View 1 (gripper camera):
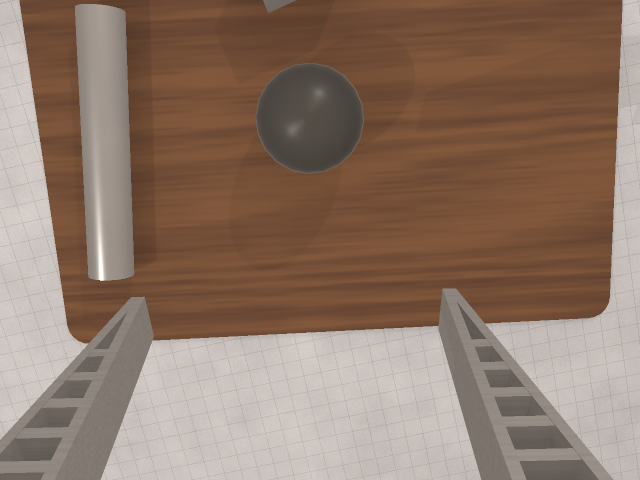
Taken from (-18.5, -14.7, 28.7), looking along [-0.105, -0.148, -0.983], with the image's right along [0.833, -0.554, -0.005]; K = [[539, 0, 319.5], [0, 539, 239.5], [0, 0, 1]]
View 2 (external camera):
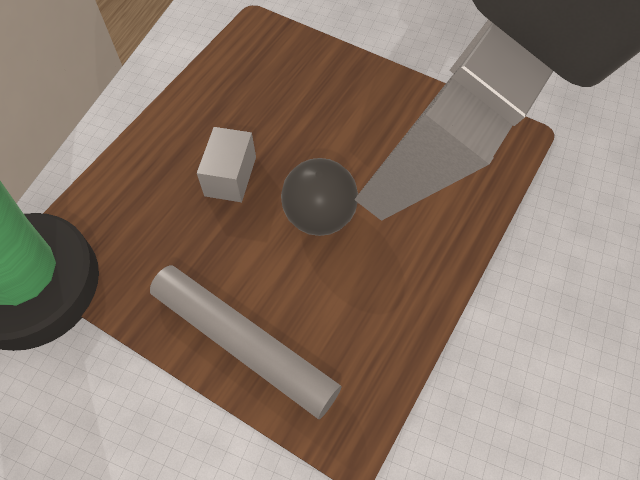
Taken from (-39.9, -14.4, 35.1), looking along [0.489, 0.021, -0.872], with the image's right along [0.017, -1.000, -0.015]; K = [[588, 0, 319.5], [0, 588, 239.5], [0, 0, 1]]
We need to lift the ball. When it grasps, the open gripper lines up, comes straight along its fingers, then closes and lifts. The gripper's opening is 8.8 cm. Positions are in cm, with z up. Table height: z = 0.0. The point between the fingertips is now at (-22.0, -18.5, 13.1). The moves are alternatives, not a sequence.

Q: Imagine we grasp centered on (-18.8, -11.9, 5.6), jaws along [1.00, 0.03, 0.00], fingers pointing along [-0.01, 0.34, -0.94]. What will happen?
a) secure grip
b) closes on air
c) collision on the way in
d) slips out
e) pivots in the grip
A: b

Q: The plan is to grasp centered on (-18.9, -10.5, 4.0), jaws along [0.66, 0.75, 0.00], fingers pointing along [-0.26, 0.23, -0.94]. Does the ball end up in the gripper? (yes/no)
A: no

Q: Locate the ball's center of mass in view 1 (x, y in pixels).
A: (309, 119)

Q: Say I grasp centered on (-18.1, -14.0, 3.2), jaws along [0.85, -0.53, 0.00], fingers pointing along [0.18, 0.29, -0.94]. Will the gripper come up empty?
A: No.

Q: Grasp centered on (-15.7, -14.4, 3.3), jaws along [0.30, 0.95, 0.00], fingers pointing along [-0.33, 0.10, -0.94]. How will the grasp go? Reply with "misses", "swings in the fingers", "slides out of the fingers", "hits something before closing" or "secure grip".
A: slides out of the fingers

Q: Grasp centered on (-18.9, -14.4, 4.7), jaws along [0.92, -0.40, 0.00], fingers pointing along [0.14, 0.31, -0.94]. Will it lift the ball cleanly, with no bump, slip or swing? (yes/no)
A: no

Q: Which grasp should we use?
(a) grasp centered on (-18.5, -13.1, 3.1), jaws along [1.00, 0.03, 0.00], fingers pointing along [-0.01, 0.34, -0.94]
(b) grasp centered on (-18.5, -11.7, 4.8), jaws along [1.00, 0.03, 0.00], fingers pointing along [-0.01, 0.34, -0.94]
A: (a)

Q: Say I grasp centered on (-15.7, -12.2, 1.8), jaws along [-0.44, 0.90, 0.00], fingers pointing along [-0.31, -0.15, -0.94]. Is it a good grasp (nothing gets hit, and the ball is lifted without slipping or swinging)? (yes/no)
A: no

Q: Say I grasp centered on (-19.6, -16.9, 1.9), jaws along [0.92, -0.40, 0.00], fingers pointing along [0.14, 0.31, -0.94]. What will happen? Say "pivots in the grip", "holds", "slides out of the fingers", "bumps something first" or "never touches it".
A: never touches it
